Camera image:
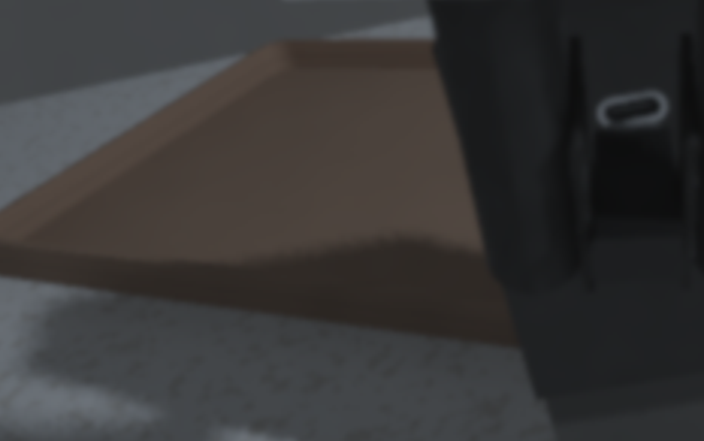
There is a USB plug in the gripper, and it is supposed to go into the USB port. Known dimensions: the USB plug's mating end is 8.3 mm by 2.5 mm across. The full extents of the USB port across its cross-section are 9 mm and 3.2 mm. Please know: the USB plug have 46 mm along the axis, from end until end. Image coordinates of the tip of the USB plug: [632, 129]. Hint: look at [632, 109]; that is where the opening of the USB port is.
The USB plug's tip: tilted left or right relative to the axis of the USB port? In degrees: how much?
0°

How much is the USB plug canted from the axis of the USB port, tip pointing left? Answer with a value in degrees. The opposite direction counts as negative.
0

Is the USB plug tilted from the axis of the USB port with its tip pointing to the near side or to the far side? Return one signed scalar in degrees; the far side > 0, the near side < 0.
6

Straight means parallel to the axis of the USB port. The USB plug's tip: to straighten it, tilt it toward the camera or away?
Toward, by 6°.

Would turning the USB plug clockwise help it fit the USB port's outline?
No.

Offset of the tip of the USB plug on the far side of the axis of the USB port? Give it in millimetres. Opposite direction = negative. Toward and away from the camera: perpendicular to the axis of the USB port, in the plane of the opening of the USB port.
0
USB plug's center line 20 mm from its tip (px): [634, 178]
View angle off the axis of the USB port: 23°
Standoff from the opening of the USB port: 8 mm
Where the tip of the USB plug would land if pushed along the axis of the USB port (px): [632, 108]
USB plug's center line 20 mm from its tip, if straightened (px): [635, 192]
